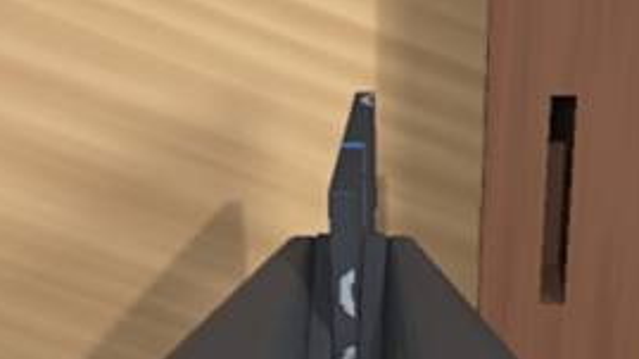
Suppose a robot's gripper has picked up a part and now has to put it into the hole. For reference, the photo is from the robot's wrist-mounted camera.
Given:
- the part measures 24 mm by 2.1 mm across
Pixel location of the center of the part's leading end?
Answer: [367, 200]
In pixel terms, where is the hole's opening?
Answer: [557, 203]
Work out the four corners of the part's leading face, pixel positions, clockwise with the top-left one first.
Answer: [355, 91], [375, 91], [379, 302], [360, 302]
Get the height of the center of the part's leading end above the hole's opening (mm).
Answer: 5.7
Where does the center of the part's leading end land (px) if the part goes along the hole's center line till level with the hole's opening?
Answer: [372, 183]
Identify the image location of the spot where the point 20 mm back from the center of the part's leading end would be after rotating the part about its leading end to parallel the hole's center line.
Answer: [348, 271]
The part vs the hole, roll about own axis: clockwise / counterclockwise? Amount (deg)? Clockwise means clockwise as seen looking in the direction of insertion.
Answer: 1° counterclockwise
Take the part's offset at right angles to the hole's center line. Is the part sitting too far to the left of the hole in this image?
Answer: Yes
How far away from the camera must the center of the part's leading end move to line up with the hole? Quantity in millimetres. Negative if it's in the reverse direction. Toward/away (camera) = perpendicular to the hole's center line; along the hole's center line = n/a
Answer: 1.4
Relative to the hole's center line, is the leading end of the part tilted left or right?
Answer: left
